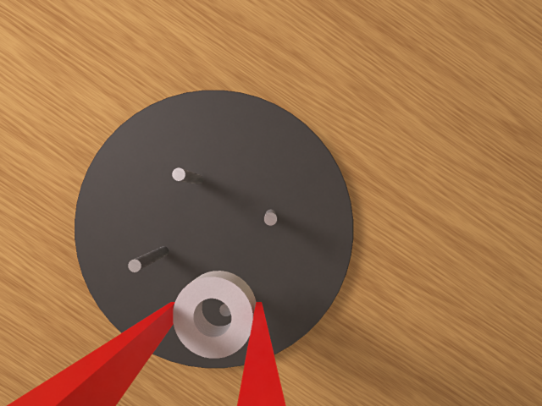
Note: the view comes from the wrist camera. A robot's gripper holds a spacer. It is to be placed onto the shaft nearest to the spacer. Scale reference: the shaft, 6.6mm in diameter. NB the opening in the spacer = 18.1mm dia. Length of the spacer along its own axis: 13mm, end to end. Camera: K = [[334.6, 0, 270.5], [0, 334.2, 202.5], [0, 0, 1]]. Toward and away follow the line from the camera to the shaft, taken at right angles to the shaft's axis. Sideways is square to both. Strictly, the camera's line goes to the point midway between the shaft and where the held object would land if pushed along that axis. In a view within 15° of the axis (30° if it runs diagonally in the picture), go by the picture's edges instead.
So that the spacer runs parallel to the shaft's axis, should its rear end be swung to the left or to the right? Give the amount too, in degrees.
right, 5°

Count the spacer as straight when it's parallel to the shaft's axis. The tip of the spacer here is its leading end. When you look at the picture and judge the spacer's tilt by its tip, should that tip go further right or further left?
The tip should go further left.

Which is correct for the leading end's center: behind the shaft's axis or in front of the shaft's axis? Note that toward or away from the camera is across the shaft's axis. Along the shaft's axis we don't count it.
in front
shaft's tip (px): (226, 310)
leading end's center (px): (219, 308)
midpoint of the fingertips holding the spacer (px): (216, 309)
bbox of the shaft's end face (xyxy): [219, 303, 232, 316]
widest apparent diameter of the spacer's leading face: 76 px
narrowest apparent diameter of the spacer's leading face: 73 px
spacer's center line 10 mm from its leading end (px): (214, 315)
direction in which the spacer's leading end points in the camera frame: [0.10, -0.02, 0.99]
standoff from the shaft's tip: 4.0 mm
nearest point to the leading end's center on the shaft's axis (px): (225, 312)
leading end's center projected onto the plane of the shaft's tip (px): (220, 305)
